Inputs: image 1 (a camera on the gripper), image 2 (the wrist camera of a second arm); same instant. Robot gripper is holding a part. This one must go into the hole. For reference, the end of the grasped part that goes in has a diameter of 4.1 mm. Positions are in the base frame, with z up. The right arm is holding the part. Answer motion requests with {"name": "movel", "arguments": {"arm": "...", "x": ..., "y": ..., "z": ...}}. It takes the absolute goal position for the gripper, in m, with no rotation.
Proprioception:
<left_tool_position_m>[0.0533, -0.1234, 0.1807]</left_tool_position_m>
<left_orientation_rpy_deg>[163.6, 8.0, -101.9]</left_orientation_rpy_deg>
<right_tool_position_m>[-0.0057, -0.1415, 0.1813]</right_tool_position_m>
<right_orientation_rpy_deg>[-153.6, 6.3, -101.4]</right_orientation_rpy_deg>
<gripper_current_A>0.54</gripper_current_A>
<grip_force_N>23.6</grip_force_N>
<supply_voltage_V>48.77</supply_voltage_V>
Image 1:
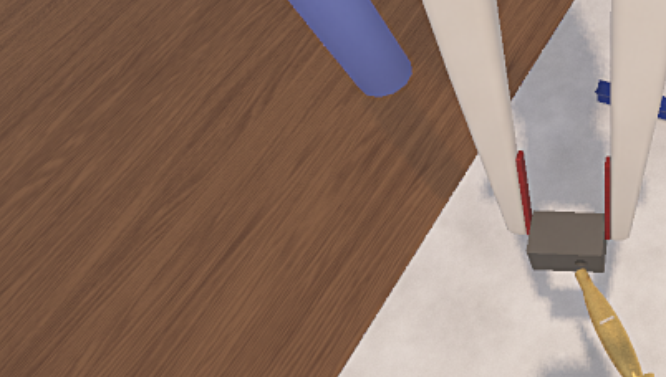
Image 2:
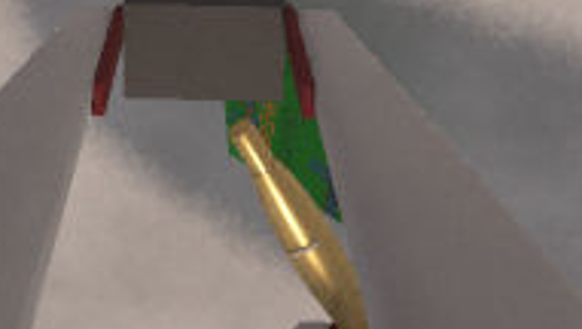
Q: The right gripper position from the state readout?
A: [-0.0057, -0.1415, 0.1813]
